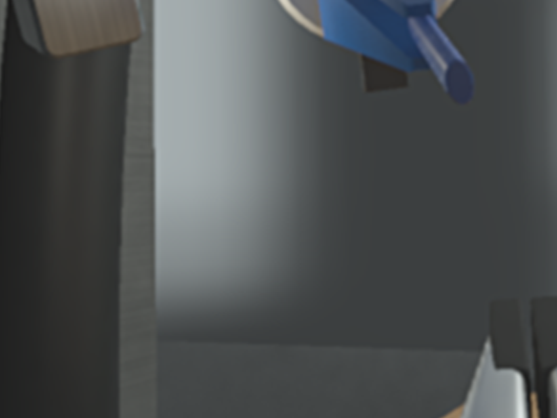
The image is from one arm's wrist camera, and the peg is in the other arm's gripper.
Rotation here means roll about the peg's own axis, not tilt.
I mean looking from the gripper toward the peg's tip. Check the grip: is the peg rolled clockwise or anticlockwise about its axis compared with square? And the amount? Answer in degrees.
7° clockwise

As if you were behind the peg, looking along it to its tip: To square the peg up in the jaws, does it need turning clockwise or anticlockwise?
anticlockwise

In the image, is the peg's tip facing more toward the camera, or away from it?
toward
